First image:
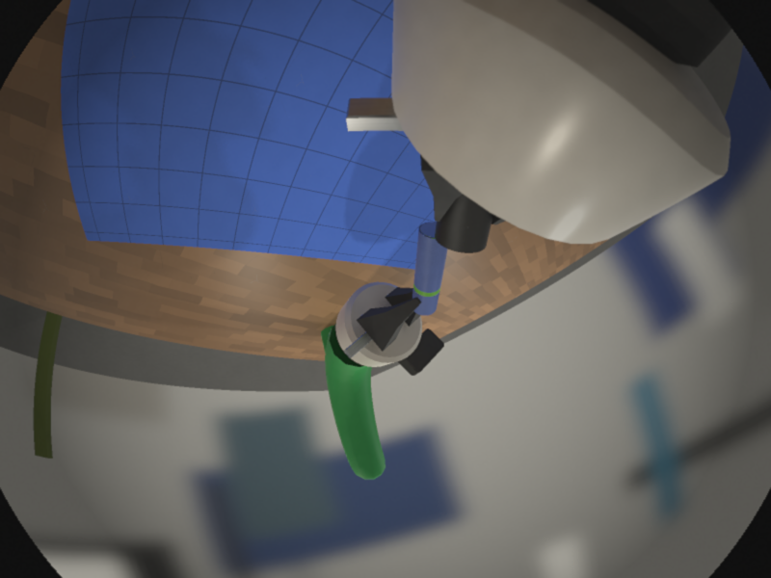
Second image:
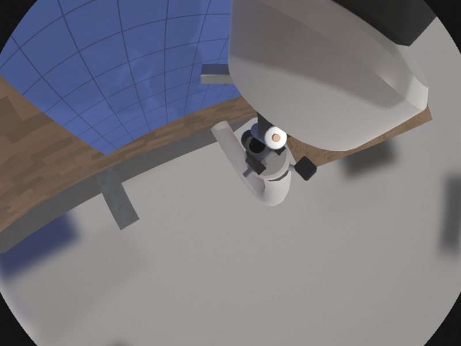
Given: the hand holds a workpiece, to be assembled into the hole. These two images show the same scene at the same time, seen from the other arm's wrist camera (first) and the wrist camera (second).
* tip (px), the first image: (434,229)
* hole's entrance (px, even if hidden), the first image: (460,239)
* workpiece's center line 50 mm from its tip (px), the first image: (426,291)
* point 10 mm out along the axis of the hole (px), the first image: (457,254)
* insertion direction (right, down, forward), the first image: [0.01, -0.77, -0.64]
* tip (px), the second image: (258,130)
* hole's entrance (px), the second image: (257,144)
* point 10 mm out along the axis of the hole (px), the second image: (259,146)
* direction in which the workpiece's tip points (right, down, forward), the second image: [-0.04, -0.33, 0.94]
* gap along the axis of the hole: 0.001 m
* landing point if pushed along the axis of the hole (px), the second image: (258,130)
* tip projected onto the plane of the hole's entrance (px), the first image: (434,228)
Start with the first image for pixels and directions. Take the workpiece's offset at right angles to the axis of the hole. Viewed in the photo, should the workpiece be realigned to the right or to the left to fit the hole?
Right
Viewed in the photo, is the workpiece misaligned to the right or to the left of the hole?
Left
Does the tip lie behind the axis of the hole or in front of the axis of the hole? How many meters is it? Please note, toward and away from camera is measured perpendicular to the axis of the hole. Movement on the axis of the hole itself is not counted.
behind, 0.008 m
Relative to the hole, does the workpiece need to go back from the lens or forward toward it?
Forward toward the lens, 8 mm.
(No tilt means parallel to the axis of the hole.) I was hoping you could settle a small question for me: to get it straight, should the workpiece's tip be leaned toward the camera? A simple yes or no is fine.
No
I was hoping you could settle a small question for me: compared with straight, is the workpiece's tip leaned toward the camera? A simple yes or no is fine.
Yes
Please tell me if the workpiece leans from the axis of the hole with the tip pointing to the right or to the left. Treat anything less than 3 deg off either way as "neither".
neither
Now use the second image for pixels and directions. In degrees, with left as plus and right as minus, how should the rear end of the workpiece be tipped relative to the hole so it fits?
-4°
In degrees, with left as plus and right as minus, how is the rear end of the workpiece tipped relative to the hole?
+4°
